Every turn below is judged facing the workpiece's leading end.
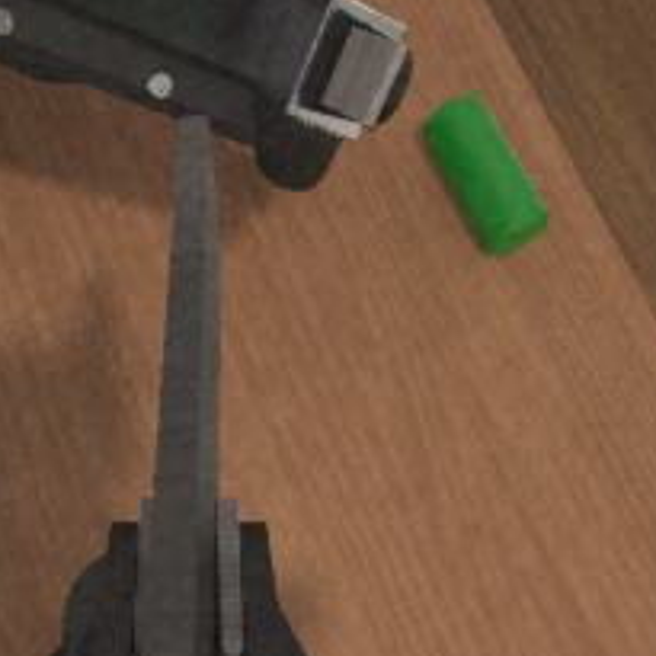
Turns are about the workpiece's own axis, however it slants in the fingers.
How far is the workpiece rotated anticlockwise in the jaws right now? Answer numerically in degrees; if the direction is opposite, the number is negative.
-6
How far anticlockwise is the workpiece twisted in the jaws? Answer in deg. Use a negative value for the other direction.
-6
